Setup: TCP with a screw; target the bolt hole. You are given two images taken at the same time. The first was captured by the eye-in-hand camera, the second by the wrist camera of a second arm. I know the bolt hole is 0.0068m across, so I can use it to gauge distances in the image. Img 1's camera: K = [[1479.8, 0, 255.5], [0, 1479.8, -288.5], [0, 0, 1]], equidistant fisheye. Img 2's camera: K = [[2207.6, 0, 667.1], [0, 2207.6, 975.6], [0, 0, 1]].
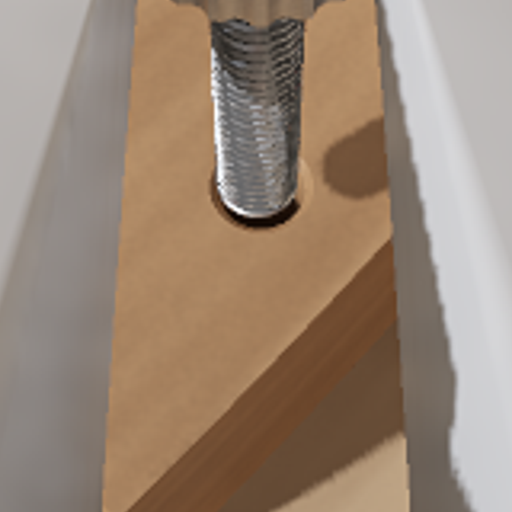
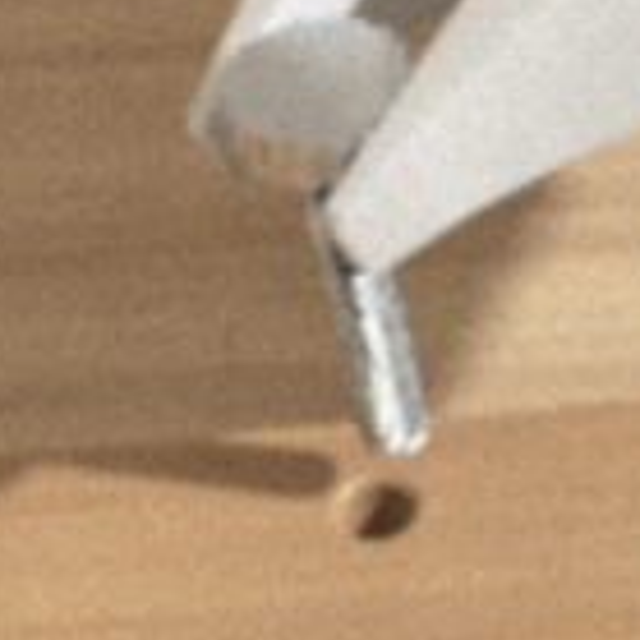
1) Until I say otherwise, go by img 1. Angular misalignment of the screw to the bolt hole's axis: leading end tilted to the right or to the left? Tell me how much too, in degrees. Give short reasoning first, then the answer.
Leading end at [257, 183]
20 mm back along its center line: [257, 35]
If it were straight, that would be at [257, 35]
The difference has a component of 0.0 px to the right
At about 16.17 px/mm, that's 0.0 / 16.17 = 0.0 mm
Its top leans asin(0.0 / 20) = 0° that way
=> 0 degrees
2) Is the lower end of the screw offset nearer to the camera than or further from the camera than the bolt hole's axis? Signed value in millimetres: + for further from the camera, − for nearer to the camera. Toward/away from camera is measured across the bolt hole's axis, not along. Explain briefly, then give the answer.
Img 1: leading end at [257, 183], bolt hole at [261, 186]
Img 2: leading end at [394, 431], bolt hole at [375, 507]
Let g be the gap along the axis, d the offset away from img 1's camera, and s the offset to the right in img 1
s ≈ -0.3 mm
In img 1 it looks 0.2 mm out along the axis: 0.46 g + 0.89 d = 0.2
In img 2 it looks 5.9 mm out along the axis: 0.69 g - 0.37 d + 0.62 s = 5.9
Solving: g = 7.0 mm, d = -3.4 mm
=> -3.4
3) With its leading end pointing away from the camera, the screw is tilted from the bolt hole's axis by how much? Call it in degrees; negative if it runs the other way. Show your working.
Leading end at [257, 183]
20 mm back along its center line: [257, 35]
If it were straight, that would be at [257, 35]
The difference has a component of 0.0 px nearer to the camera
At about 13.42 px/mm, that's 0.0 / 13.42 = 0.0 mm
Its top leans asin(0.0 / 20) = 0° that way
=> 0
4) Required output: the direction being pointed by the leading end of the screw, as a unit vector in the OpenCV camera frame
[0.00, 0.72, 0.70]
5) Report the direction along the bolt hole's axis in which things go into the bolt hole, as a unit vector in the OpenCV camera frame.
[0.00, 0.72, 0.70]
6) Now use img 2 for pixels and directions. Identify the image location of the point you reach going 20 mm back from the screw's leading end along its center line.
[353, 249]
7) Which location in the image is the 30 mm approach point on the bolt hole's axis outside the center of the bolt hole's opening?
[310, 239]
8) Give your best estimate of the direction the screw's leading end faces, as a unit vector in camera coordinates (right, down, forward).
[0.05, 0.51, 0.86]
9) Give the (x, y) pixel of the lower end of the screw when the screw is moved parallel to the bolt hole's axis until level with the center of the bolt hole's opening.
[406, 488]
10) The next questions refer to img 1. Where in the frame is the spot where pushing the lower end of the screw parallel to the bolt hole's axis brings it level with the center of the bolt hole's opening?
[257, 224]
